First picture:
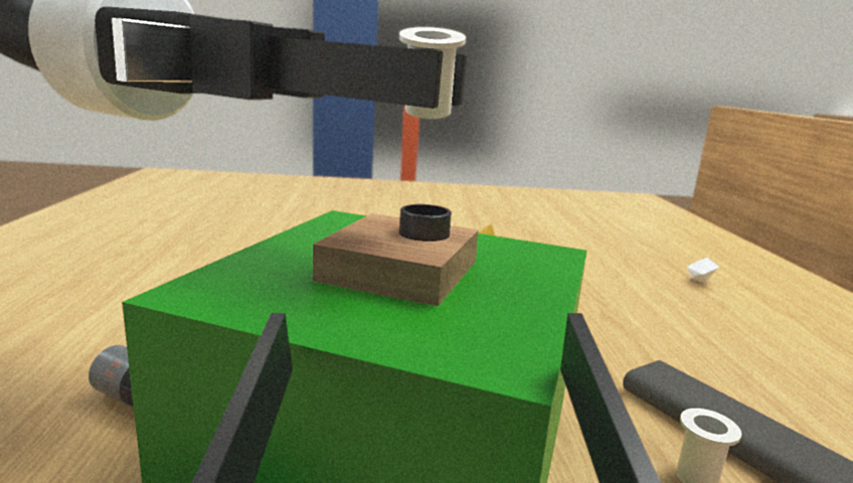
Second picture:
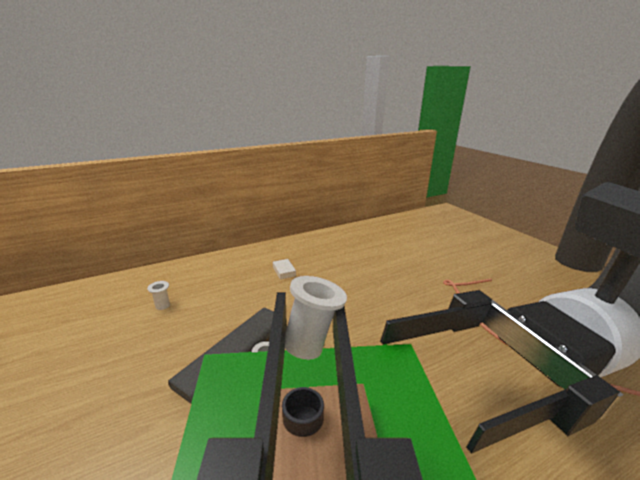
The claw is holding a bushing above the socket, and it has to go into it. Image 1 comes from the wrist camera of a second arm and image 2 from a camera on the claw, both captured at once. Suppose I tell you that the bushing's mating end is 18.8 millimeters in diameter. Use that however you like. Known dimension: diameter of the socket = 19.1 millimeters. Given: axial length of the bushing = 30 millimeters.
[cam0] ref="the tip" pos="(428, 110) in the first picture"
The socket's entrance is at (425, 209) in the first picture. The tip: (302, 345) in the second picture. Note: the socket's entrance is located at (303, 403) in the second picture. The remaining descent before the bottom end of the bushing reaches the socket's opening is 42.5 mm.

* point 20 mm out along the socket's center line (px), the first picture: (428, 164)
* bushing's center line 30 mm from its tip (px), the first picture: (432, 35)
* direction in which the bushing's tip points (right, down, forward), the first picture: [-0.06, 0.84, 0.54]
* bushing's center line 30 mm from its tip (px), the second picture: (318, 290)
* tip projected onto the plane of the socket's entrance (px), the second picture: (303, 406)
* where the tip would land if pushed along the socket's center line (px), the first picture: (421, 209)
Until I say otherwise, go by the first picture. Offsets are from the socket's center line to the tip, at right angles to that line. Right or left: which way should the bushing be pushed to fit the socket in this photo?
It should be pushed to the right.
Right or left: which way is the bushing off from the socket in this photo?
It's off to the left.
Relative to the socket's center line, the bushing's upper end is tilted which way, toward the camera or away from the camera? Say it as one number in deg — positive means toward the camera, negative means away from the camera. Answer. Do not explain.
+16
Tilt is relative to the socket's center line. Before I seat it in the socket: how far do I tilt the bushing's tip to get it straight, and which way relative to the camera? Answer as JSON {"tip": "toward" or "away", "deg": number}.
{"tip": "toward", "deg": 16}
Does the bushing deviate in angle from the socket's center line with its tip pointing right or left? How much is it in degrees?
0°
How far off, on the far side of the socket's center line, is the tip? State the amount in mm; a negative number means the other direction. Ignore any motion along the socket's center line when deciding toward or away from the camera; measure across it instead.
+0.5
